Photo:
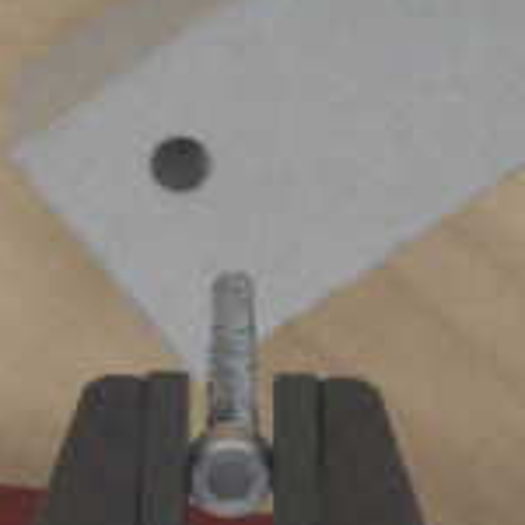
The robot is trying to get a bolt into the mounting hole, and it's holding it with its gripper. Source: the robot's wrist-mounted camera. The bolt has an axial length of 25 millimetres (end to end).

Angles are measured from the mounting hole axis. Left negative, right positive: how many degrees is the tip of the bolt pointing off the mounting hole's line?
6°
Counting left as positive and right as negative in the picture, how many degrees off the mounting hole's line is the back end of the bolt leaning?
6°
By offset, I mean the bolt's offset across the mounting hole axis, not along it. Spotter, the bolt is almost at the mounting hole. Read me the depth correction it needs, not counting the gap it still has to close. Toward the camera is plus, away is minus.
-3 mm
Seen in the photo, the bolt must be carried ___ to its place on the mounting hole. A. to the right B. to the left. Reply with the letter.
B
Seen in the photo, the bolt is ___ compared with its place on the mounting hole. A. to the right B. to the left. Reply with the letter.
A
